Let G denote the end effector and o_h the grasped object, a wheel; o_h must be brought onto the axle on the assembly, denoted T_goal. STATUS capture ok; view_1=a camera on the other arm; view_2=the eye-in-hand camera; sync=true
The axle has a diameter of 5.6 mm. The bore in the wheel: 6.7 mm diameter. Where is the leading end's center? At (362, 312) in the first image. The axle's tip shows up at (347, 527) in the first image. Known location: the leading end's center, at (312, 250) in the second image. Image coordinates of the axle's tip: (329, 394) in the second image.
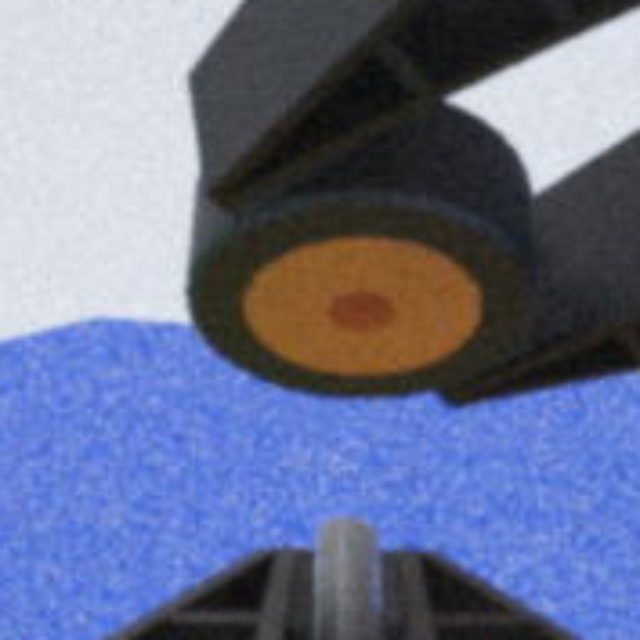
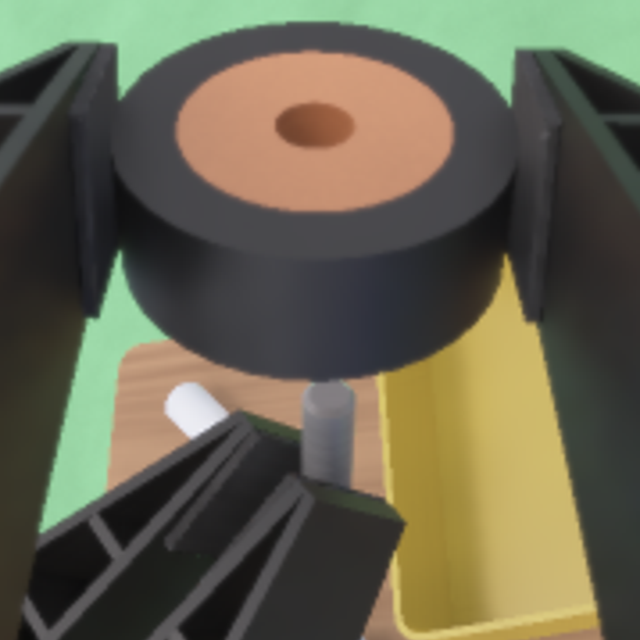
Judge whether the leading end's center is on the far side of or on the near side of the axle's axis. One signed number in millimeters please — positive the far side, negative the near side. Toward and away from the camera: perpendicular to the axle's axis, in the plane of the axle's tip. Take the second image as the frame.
-2.7
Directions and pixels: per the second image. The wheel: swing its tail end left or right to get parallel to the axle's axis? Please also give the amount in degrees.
0°
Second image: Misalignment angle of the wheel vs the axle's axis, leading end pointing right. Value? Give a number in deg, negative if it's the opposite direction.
0
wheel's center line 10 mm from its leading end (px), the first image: (363, 230)
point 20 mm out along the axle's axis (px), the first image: (349, 341)
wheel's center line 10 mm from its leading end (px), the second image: (314, 159)
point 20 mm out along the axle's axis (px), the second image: (333, 243)
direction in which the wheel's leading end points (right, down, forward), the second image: [-0.03, 0.81, 0.59]
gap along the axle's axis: 21.4 mm
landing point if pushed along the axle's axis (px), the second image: (310, 413)
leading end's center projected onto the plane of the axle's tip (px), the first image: (360, 512)
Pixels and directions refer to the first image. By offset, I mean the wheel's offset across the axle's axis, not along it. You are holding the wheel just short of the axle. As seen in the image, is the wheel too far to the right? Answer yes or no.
Yes
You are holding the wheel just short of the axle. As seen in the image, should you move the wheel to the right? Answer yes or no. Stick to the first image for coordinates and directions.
No
